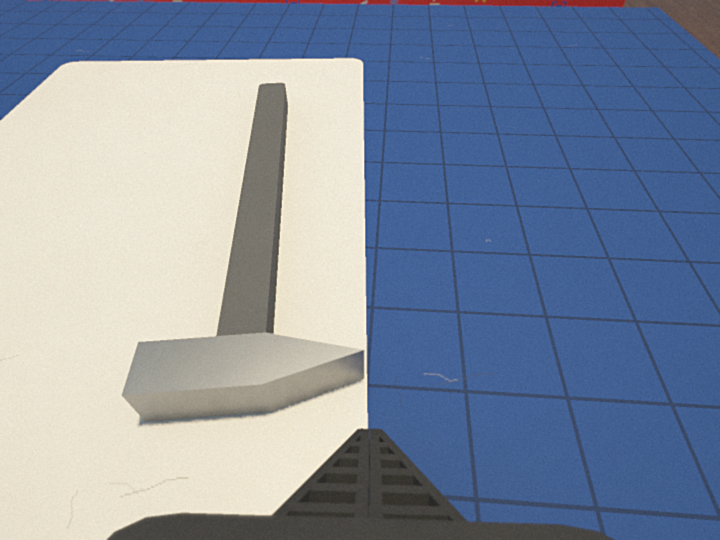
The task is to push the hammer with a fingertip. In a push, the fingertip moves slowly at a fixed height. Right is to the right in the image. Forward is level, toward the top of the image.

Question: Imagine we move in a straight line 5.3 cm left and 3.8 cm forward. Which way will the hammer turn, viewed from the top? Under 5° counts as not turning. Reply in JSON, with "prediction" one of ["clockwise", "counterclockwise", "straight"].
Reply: {"prediction": "straight"}
